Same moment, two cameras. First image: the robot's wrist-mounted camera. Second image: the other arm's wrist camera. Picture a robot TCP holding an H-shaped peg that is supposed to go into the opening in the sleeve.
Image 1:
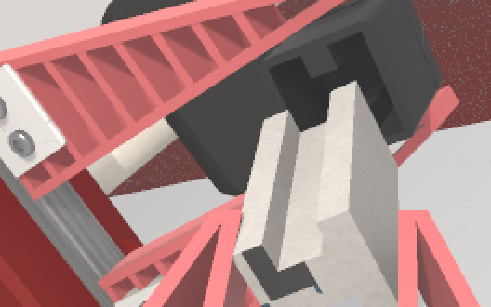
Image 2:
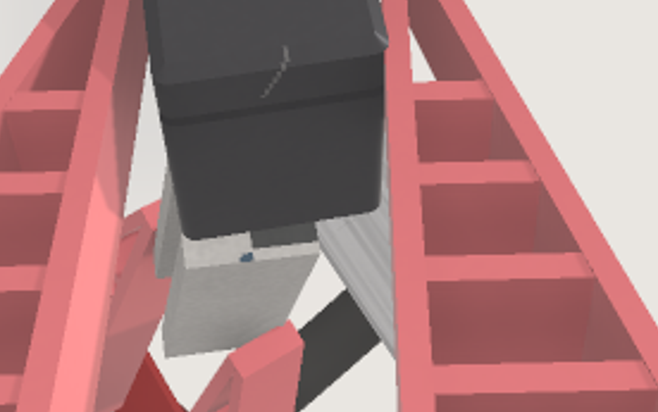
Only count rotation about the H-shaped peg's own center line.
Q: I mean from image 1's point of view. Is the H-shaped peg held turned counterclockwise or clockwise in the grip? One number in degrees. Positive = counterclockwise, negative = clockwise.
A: 24
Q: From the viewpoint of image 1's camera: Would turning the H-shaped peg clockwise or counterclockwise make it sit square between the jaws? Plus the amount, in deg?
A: Clockwise, 24°
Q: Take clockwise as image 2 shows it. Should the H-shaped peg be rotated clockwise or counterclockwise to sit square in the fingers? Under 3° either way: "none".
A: Counterclockwise
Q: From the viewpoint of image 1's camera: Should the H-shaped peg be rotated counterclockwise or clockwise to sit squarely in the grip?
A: Clockwise
